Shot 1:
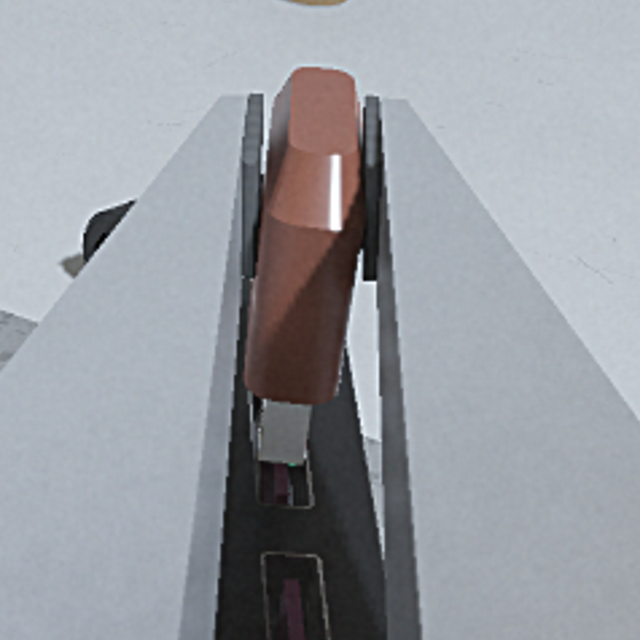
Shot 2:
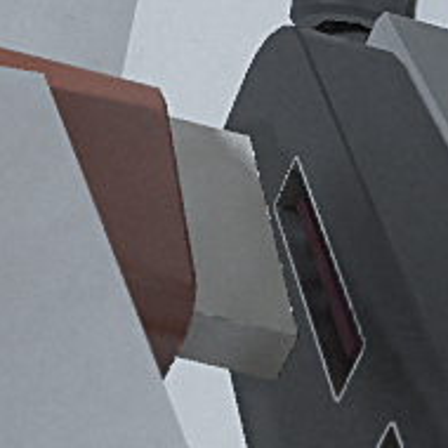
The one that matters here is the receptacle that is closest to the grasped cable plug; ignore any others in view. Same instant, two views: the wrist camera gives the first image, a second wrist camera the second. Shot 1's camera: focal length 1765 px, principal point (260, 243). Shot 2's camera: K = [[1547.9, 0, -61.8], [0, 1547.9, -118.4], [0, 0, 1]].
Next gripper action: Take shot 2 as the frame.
Turn the grasped cable plug 5° counterclockwise, as seen from its tail end. Shift the grasped cable plug 1 mm down in the image and 1 mm closer to the camera. Then push it straight in.
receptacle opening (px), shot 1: (278, 433)
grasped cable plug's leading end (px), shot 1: (283, 395)
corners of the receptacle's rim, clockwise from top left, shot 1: (249, 367), (295, 371), (311, 507), (259, 503)
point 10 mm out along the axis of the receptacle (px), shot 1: (288, 366)
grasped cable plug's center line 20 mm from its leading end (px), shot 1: (302, 256)
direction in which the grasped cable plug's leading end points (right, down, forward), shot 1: [-0.11, 0.87, 0.48]
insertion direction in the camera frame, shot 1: [-0.12, 0.87, 0.47]
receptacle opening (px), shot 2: (315, 268)
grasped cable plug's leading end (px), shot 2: (263, 249)
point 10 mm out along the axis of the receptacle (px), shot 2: (214, 242)
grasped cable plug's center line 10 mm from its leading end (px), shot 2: (162, 224)
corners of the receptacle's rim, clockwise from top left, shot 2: (296, 157), (364, 345), (337, 401), (275, 205)
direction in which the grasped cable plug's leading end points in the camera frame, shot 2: [0.96, 0.25, 0.09]
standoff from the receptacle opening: 5 mm
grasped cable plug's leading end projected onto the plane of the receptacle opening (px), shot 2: (313, 262)
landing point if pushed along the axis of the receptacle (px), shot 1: (278, 429)

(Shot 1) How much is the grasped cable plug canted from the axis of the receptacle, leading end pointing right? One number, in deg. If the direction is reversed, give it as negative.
0
